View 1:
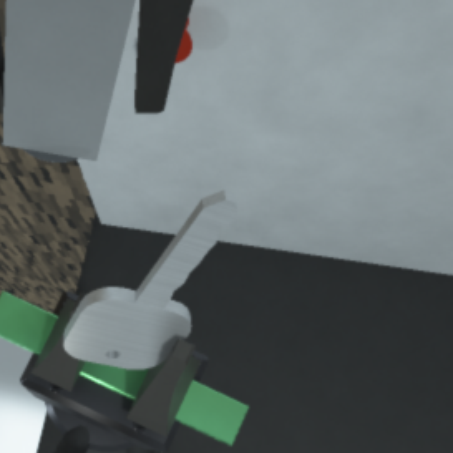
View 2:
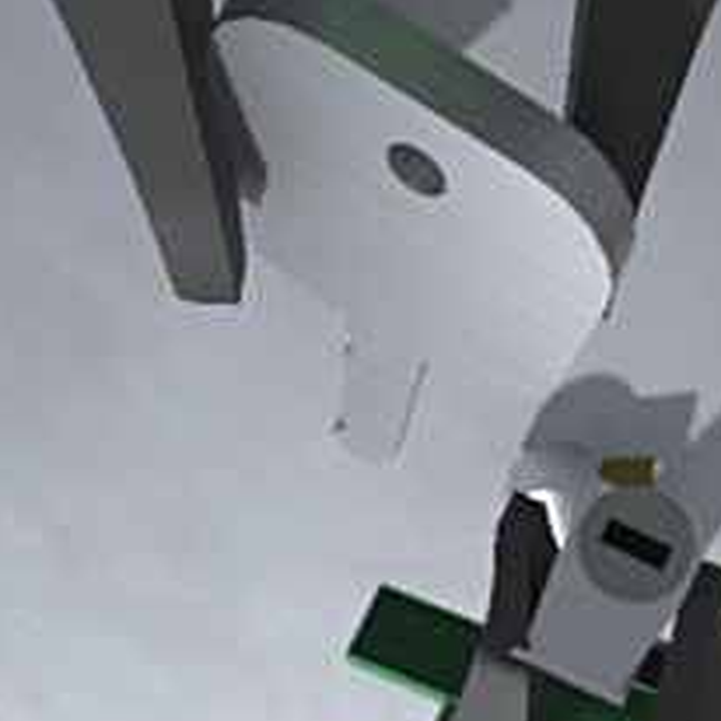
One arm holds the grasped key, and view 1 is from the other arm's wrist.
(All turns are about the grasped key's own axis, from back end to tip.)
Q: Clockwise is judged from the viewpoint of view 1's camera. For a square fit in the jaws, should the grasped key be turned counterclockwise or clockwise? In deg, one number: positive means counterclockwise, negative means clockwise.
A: -23
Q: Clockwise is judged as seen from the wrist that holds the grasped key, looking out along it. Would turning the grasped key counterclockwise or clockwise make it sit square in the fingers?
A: counterclockwise
